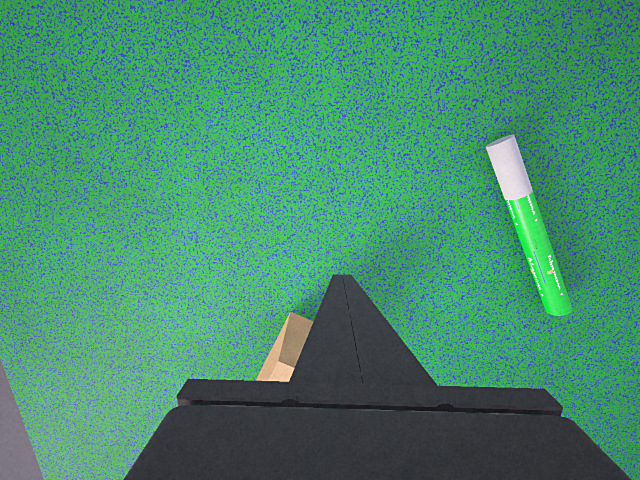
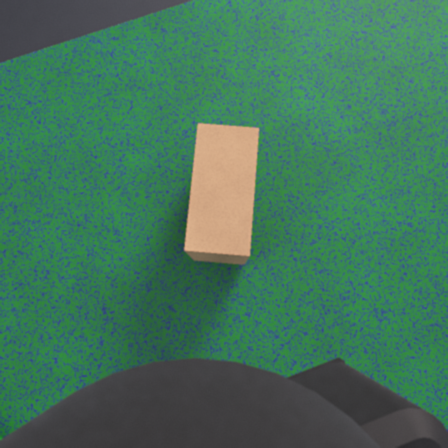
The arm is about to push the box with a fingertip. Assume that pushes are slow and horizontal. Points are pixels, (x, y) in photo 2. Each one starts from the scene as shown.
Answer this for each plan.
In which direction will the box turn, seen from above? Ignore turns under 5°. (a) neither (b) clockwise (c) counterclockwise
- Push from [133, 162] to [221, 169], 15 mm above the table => b
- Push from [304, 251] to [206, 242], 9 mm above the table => b
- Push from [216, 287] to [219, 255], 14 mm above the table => a
